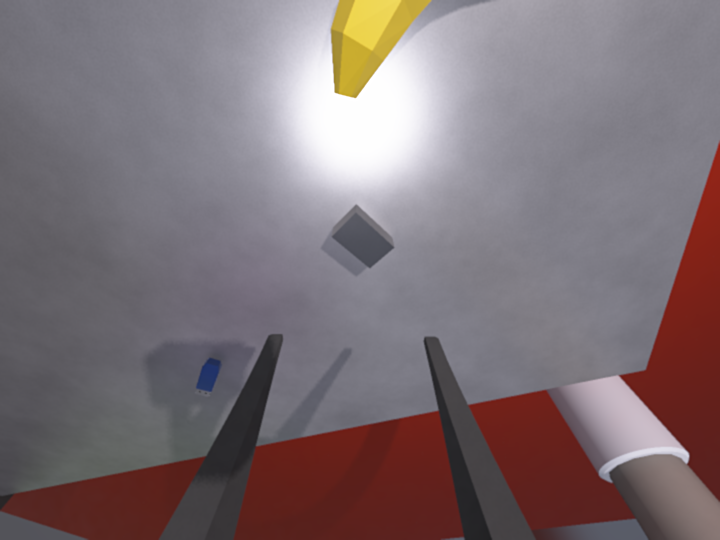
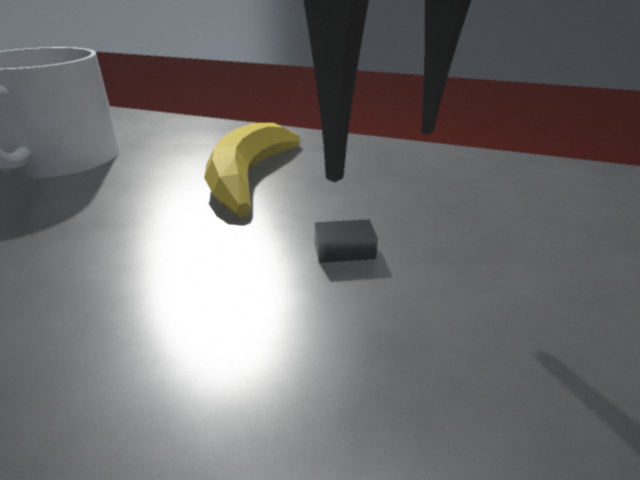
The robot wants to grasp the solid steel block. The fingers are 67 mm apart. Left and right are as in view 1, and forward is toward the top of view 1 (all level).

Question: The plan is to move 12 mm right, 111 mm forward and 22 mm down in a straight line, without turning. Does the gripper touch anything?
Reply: No.
